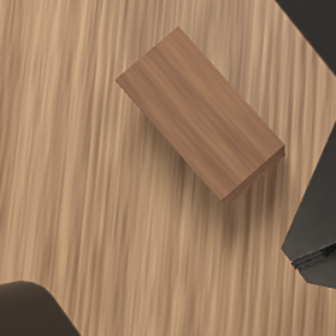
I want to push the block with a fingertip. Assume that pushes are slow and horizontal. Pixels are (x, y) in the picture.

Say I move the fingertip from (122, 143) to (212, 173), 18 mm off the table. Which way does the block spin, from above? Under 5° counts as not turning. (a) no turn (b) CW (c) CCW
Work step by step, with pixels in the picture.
In the picture, it goes mostly right.
The center of mass is at (207, 121).
The push's line passes below the center of mass.
Pushing right, below the center of mass, turns it counterclockwise.
Answer: c
